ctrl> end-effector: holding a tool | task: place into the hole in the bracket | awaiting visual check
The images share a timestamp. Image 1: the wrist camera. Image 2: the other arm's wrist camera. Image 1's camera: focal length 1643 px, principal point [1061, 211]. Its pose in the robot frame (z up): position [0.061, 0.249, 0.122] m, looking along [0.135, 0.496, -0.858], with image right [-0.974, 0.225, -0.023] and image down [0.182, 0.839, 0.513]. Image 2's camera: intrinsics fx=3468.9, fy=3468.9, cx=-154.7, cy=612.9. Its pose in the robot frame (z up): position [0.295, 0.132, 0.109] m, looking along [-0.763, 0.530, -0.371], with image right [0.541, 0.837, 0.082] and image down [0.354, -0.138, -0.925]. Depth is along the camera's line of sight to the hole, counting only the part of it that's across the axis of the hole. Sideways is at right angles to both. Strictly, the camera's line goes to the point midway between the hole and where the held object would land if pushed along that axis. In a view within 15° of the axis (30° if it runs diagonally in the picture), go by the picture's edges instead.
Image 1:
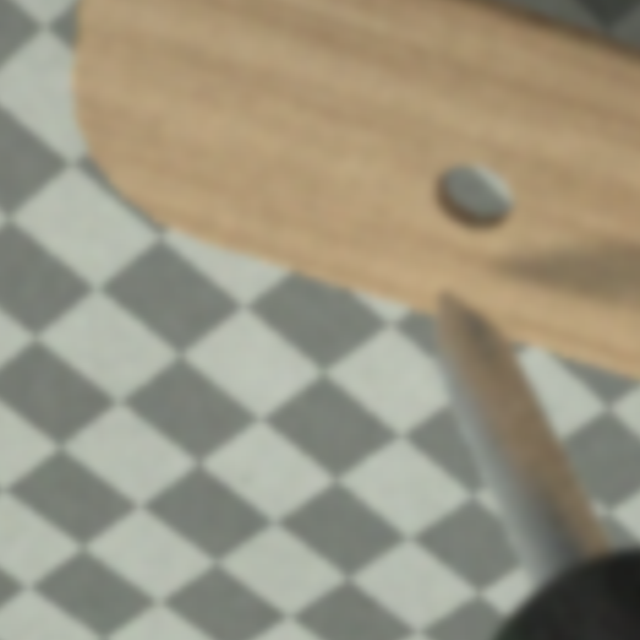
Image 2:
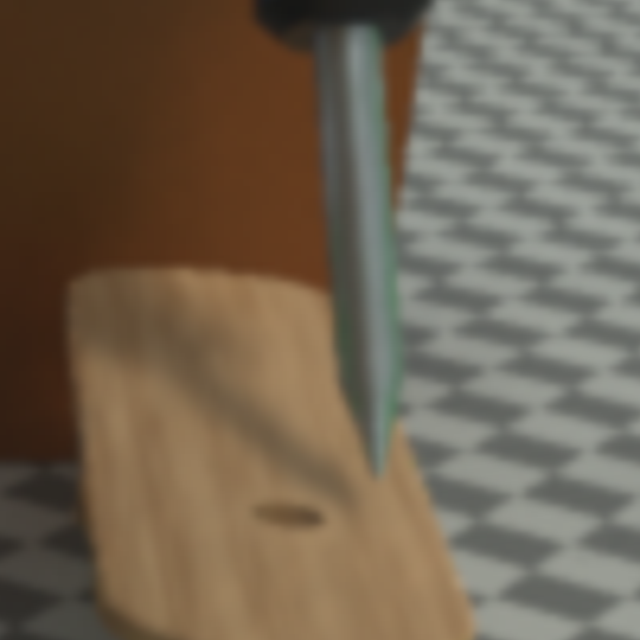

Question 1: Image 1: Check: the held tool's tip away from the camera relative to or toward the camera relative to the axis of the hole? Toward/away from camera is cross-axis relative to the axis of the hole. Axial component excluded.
Away
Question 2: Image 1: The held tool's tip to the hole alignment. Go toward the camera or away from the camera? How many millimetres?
Toward, 6 mm
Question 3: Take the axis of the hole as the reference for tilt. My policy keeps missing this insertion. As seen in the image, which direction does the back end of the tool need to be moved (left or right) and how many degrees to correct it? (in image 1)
Left, 28 degrees
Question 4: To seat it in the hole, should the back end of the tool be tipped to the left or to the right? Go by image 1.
left
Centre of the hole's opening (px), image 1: [473, 198]
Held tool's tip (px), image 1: [443, 293]
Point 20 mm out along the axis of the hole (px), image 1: [362, 367]
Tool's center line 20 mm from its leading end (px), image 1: [526, 466]
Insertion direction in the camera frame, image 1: [0.02, -0.51, 0.86]
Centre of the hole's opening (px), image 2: [288, 515]
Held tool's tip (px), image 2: [377, 477]
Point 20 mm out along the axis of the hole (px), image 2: [324, 253]
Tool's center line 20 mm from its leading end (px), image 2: [358, 214]
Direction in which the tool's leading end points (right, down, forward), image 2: [0.05, 0.98, -0.17]
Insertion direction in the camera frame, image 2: [-0.08, 0.93, 0.37]
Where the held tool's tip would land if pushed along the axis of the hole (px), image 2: [371, 521]
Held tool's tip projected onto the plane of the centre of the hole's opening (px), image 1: [460, 267]
